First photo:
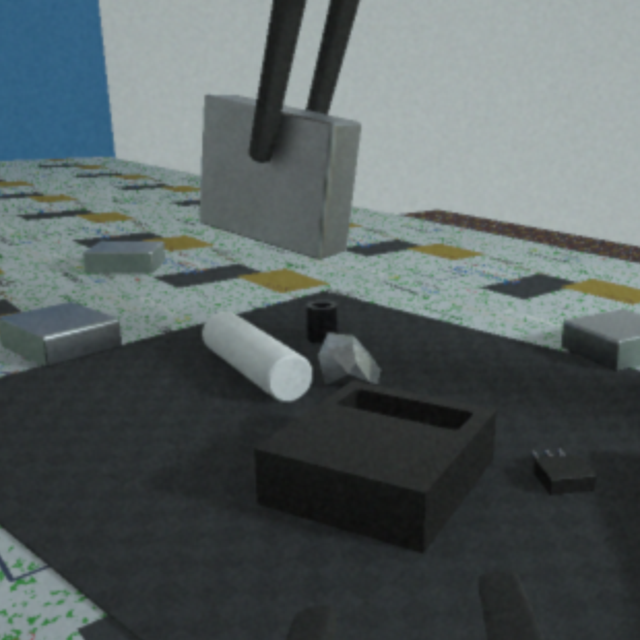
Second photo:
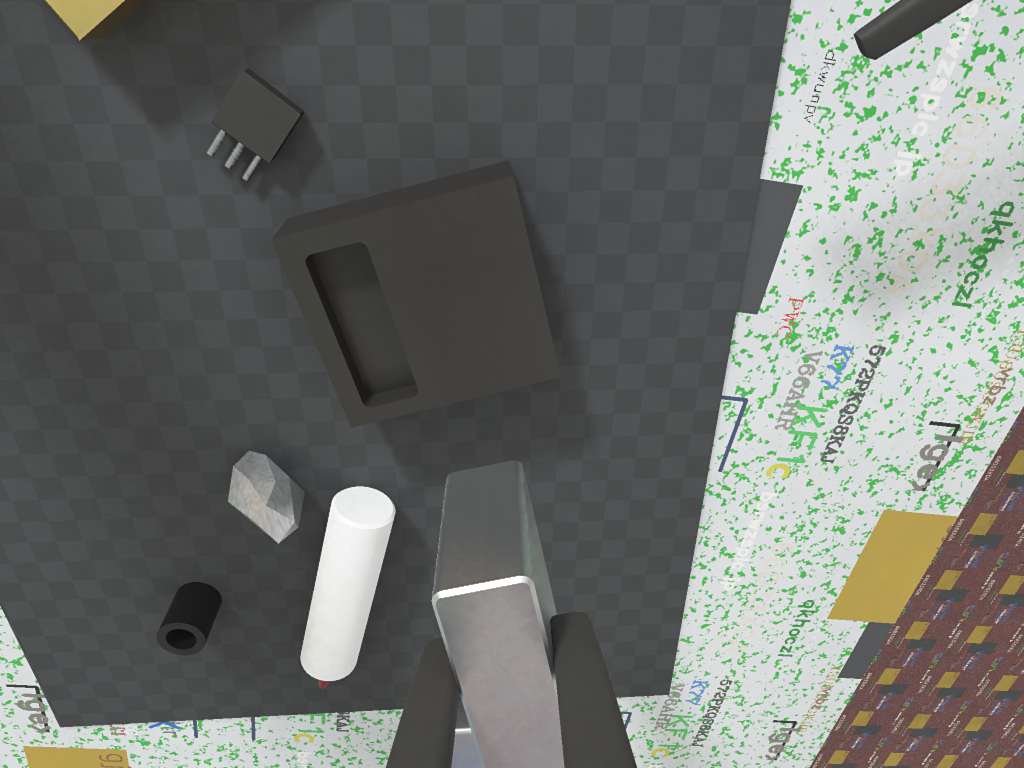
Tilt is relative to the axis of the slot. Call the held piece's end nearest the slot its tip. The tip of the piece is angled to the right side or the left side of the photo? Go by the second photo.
It is angled to the right side.
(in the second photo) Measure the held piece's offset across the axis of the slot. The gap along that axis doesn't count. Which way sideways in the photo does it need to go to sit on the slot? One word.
left
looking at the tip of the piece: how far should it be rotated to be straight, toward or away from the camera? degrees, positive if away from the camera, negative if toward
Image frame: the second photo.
-8°
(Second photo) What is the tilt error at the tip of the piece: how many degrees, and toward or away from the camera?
8° away from the camera
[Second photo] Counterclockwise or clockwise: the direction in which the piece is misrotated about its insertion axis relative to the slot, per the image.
clockwise
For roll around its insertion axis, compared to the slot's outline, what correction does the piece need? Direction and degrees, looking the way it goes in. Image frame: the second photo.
Counterclockwise 2°
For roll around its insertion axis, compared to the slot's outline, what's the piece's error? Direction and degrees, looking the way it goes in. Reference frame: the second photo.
Clockwise 2°
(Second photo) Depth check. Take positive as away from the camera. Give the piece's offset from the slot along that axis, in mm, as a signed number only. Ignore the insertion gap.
+22
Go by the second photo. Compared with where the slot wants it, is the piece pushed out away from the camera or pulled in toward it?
Pushed out
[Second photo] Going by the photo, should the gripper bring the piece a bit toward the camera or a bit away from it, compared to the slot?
A bit toward the camera, 22 mm.
